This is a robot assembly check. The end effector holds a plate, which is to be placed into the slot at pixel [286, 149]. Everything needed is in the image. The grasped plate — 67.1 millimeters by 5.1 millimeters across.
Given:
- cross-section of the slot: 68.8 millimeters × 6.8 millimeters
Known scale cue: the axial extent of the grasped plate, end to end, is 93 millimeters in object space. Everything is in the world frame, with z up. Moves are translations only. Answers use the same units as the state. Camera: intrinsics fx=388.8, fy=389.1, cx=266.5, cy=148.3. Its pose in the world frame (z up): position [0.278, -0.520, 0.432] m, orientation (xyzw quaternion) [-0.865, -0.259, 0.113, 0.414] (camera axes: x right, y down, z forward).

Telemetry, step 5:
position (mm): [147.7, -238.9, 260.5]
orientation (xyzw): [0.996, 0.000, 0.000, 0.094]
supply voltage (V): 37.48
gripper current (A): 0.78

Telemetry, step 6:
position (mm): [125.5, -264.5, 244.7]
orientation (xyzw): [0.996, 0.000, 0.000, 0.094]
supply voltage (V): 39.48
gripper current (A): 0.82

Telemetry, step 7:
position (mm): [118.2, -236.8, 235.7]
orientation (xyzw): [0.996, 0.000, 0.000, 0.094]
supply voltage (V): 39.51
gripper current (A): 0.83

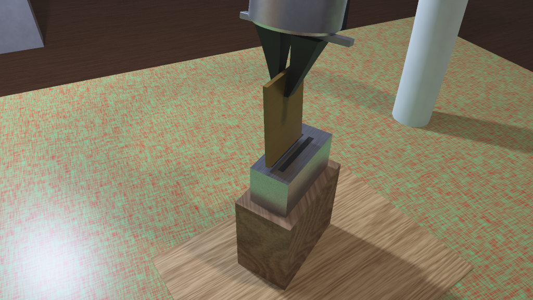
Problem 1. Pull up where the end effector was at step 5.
[147.7, -238.9, 260.5]
